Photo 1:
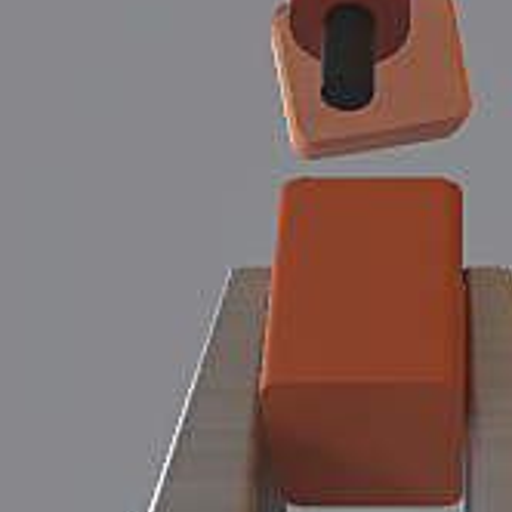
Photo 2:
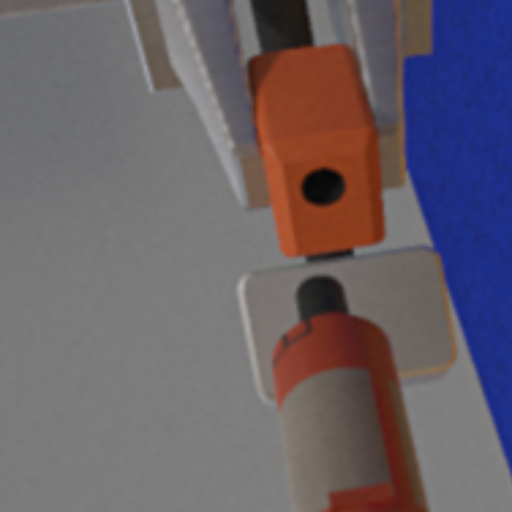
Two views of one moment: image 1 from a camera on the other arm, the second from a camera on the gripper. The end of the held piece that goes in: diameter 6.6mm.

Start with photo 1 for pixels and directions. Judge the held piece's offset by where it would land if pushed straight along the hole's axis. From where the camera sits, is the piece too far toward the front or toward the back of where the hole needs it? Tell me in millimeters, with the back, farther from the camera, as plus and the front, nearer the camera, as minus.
+6.2 mm
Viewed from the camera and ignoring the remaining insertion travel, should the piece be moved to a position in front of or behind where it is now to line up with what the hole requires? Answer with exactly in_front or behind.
in_front
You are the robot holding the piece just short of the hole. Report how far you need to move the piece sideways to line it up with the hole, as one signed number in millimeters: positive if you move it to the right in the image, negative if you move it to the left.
+3.6 mm
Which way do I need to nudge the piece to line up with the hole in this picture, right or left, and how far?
Right, 3.6 mm
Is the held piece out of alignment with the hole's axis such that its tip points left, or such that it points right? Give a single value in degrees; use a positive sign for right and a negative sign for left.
1.0
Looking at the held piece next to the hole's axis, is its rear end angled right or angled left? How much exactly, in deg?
left, 1.0 degrees
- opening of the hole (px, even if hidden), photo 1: (371, 254)
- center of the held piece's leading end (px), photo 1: (346, 92)
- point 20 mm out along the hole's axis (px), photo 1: (377, 113)
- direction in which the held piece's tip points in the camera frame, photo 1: [0.02, 0.80, -0.60]
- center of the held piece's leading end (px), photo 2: (320, 293)
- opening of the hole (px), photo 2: (323, 187)
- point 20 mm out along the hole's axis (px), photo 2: (344, 276)
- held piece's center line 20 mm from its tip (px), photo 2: (341, 404)
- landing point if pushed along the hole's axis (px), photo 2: (290, 158)
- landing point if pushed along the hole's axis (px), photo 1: (334, 288)
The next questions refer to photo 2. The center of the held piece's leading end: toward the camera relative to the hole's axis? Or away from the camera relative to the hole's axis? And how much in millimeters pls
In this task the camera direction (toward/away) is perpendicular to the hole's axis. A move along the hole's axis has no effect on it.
toward, 6.1 mm
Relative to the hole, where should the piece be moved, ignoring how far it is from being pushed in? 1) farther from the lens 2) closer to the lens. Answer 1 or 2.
1
